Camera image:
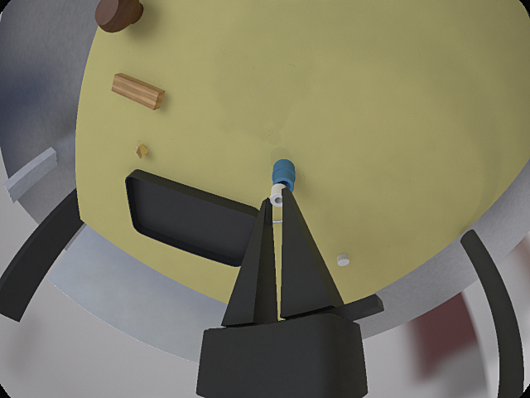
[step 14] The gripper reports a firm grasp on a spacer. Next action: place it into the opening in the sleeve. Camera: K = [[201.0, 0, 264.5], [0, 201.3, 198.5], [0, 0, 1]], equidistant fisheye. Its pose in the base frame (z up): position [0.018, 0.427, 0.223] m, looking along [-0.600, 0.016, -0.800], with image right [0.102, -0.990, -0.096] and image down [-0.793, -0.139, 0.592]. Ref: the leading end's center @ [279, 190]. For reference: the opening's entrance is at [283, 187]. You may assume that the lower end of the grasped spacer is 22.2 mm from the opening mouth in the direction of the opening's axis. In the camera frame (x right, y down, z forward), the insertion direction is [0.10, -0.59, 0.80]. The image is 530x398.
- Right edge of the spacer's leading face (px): [287, 190]
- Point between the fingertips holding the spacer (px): [276, 195]
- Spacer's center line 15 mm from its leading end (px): [278, 199]
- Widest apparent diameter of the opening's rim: 14 px
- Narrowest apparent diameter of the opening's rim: 12 px
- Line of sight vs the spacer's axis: 34 degrees
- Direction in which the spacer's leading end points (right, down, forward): [0.10, -0.59, 0.80]
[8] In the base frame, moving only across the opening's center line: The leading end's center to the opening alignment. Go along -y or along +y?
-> -y
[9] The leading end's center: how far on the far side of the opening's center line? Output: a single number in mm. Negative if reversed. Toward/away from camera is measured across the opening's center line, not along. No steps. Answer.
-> -11
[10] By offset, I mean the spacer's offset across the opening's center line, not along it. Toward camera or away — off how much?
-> 11 mm toward the camera.
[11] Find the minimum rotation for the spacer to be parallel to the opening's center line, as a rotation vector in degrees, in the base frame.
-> [0, 0, 0]
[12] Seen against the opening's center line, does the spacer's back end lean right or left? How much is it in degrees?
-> 0 degrees
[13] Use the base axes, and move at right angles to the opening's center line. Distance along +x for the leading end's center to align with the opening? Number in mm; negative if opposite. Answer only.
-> -11
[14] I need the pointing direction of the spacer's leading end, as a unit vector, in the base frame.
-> [0.00, 0.00, -1.00]
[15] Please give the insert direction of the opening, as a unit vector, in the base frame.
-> [0.00, 0.00, -1.00]
